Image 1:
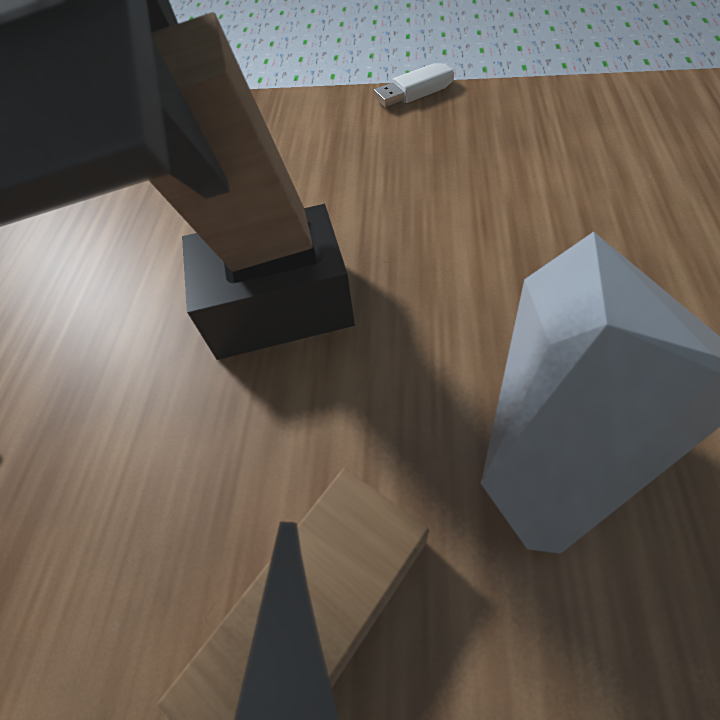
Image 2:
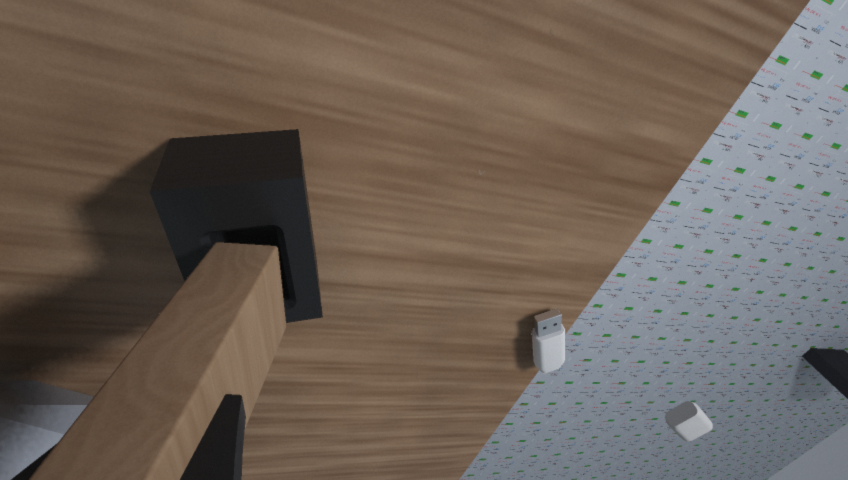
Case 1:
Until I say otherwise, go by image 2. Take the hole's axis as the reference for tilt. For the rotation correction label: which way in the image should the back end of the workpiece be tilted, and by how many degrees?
Right, 16°
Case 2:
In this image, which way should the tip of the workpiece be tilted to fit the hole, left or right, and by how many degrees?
Left, 16 degrees
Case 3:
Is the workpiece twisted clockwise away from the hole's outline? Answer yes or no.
Yes
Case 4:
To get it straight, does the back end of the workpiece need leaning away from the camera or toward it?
Away from the camera
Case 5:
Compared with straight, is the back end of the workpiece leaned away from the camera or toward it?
Toward the camera
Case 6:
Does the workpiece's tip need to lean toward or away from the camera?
It needs to lean toward the camera.
